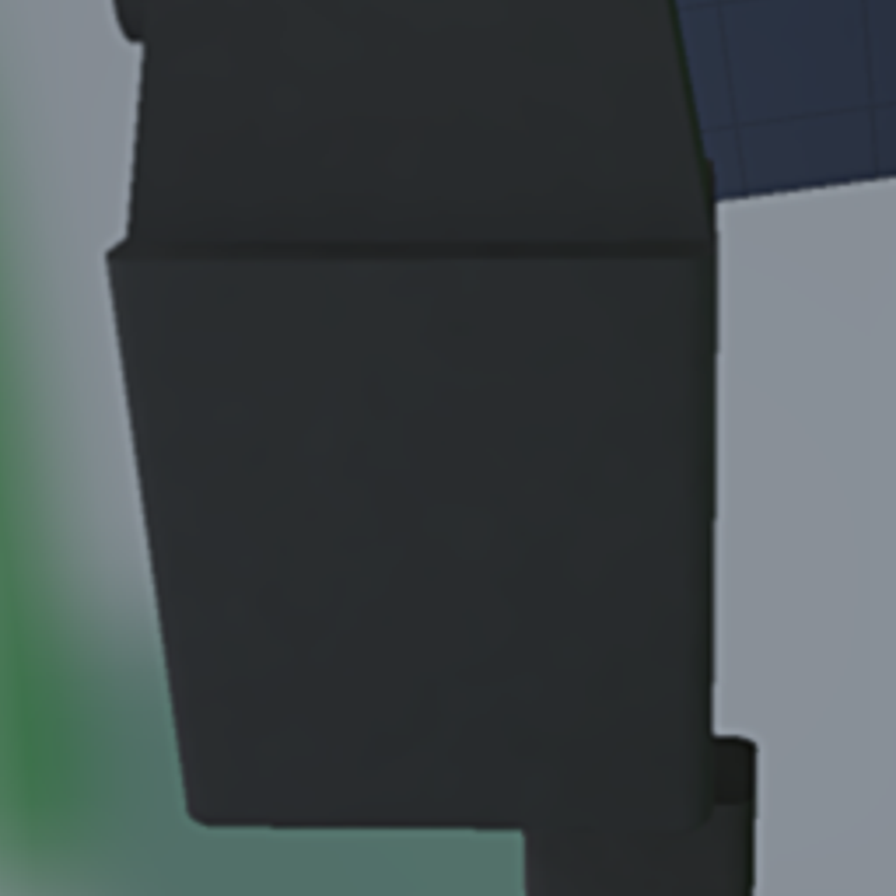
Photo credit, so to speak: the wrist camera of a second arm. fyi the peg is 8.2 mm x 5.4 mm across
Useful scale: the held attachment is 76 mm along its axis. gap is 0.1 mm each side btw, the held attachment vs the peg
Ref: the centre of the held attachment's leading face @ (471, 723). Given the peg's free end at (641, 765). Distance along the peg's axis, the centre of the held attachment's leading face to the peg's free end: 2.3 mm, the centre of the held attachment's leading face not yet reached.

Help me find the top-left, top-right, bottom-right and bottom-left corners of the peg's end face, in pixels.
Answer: (538, 727), (759, 735), (755, 807), (515, 797)

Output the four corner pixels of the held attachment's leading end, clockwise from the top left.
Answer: (278, 632), (709, 634), (713, 837), (179, 833)

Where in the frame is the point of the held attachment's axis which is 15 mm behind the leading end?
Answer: (445, 296)

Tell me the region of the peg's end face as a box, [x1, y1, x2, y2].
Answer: [515, 727, 759, 807]

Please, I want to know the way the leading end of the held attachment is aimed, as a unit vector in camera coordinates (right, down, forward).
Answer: [0.01, 0.90, 0.43]

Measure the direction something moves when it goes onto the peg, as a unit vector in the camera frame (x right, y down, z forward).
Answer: [0.01, 0.93, 0.36]

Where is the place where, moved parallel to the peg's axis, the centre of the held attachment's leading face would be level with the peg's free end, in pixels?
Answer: (474, 783)

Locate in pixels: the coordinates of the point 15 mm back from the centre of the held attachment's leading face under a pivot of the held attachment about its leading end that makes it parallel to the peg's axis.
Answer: (452, 288)

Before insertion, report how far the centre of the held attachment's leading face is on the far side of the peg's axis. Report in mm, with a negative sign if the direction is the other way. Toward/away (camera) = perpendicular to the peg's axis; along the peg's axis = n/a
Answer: -1.0

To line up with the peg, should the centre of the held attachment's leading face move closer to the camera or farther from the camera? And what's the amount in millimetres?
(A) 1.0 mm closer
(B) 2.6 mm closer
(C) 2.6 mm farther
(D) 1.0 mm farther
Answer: D

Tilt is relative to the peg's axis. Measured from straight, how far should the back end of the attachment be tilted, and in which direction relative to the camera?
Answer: 4°, away from the camera

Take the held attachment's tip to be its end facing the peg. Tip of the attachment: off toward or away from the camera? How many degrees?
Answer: Away, 4°

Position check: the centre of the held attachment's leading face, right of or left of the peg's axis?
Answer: left

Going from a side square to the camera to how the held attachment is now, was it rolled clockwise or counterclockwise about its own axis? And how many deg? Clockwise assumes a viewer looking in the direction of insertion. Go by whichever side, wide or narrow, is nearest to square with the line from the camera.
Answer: 8 deg clockwise

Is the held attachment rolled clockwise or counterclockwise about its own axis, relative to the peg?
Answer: counterclockwise

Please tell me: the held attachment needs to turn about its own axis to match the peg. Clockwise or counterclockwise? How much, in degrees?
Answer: 3 deg clockwise
